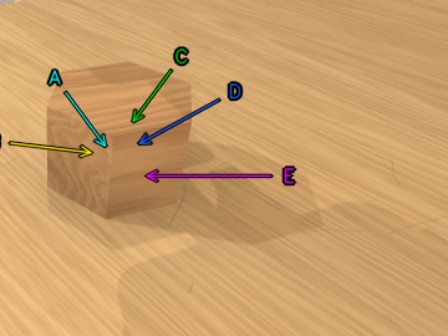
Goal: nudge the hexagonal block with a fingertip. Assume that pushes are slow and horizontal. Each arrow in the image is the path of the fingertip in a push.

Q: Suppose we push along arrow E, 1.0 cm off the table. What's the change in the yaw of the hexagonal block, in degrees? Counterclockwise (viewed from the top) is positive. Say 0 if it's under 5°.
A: -24
